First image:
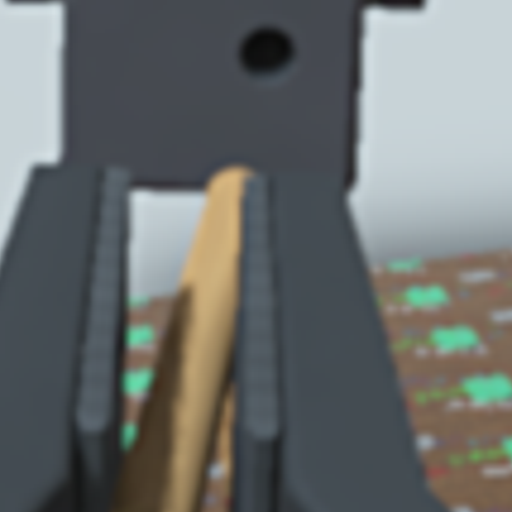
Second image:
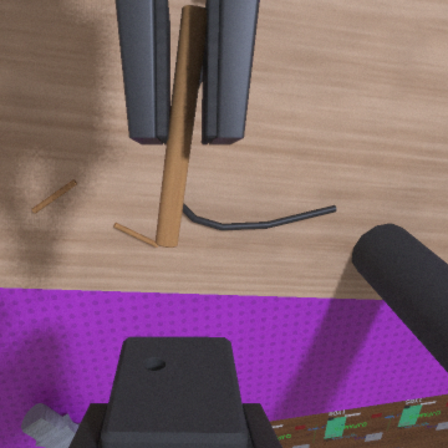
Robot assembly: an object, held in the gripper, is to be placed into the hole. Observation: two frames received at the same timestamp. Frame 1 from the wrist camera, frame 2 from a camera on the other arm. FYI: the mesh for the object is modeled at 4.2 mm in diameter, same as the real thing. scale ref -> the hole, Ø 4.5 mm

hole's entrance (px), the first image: x=267, y=55
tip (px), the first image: x=239, y=198
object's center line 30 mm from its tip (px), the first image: x=170, y=454
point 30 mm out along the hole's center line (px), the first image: x=284, y=199
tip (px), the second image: x=166, y=244
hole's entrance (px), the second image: x=154, y=363
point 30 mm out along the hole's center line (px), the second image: x=150, y=219
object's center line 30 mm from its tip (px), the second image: x=188, y=64
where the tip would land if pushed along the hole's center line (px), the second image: x=167, y=358
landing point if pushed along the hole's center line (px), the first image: x=233, y=80
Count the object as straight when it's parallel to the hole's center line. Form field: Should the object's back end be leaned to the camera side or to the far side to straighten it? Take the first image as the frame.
The back end should be leaned 2° to the camera side.
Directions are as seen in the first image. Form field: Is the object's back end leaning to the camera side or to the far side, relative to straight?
The back end leans 2° to the far side.
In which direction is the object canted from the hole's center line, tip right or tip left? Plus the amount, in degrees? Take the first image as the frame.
right, 8°
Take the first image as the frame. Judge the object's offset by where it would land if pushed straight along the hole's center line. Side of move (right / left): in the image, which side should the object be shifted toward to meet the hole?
Right
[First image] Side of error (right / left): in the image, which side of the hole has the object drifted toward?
Left
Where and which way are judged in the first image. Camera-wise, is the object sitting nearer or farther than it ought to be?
farther
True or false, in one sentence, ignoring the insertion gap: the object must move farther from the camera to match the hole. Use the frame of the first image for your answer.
False, it must not move farther from the camera.
